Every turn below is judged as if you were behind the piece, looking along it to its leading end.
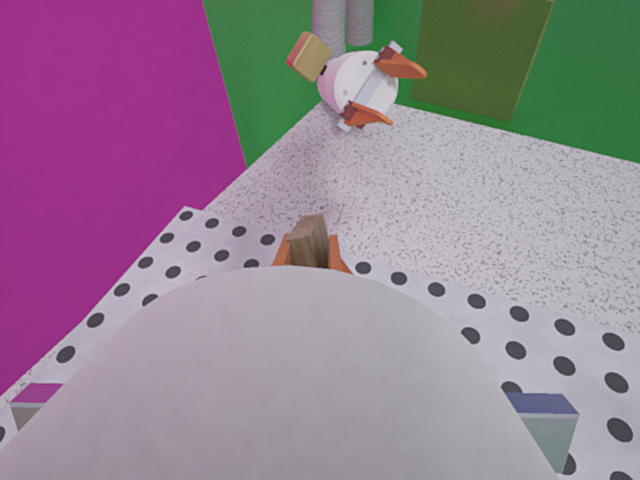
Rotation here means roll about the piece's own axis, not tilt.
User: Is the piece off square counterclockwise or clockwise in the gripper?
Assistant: counterclockwise
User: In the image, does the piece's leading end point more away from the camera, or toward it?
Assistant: away
